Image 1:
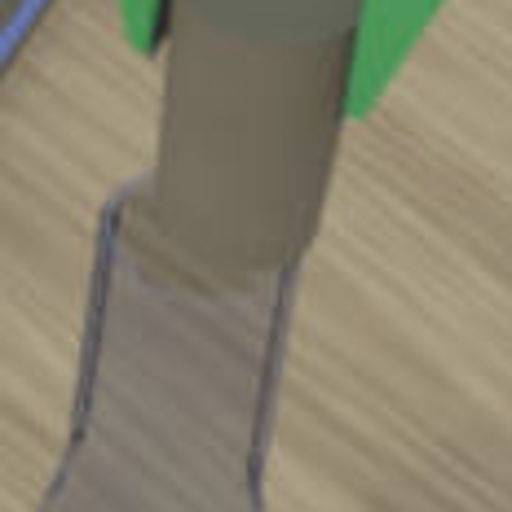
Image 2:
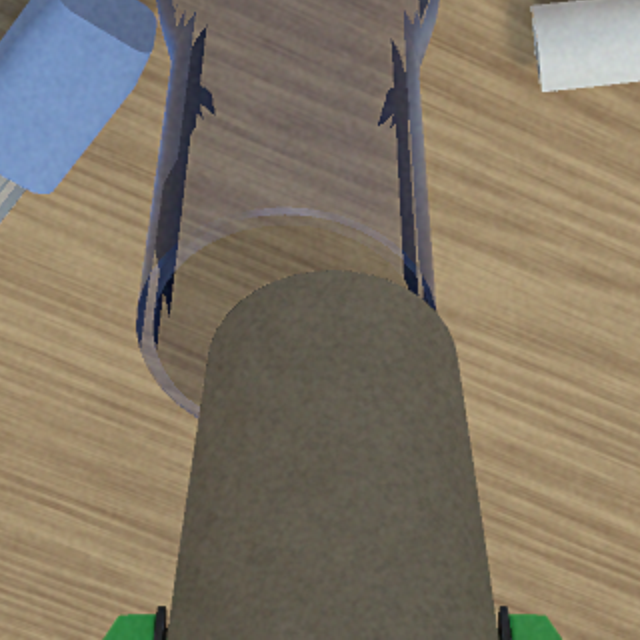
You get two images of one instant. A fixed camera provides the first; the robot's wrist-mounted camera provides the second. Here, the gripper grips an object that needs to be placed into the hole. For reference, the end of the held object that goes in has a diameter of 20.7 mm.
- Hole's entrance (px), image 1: (201, 232)
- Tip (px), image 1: (235, 213)
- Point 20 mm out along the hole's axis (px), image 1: (221, 107)
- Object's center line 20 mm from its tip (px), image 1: (256, 87)
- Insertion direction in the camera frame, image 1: [0.01, 0.77, 0.64]
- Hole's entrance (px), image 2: (286, 333)
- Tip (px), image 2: (332, 370)
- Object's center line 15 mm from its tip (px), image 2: (332, 511)
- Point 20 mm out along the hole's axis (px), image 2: (280, 517)
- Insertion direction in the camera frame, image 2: [0.00, -0.54, 0.84]
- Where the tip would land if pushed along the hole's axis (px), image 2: (332, 332)
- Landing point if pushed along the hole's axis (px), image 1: (231, 241)
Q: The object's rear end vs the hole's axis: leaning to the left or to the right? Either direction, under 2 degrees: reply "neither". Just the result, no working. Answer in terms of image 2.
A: neither
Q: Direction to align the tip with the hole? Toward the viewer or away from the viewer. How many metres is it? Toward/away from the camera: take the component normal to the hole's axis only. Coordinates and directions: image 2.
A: 0.0001 m away
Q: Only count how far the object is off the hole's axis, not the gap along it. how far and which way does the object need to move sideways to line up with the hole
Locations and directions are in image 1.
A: 3.5 mm left
